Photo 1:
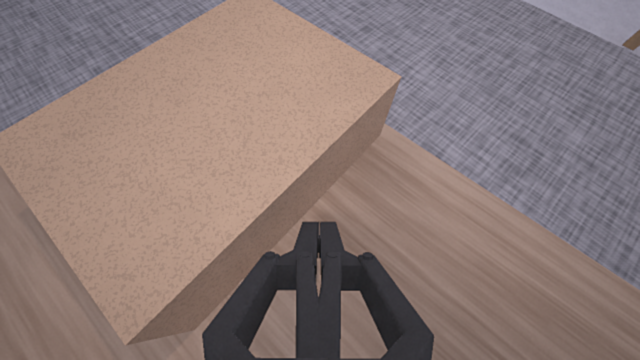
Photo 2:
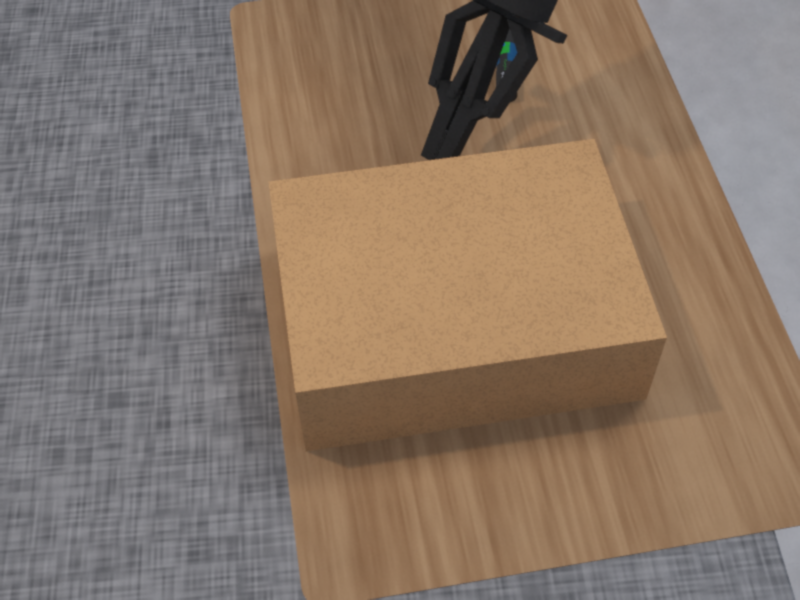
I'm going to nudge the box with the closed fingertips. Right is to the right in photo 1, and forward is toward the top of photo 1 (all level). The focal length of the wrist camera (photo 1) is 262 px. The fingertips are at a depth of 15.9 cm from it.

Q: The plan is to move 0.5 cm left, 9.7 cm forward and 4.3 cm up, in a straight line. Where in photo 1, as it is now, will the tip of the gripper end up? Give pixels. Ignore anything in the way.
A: [311, 58]

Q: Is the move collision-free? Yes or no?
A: No

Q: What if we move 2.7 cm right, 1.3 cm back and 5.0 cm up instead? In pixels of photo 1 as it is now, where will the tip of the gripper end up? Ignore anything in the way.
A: [384, 230]

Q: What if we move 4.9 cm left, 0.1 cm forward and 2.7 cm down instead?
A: [249, 239]

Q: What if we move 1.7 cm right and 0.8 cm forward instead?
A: [346, 218]

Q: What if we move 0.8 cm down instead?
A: [319, 233]
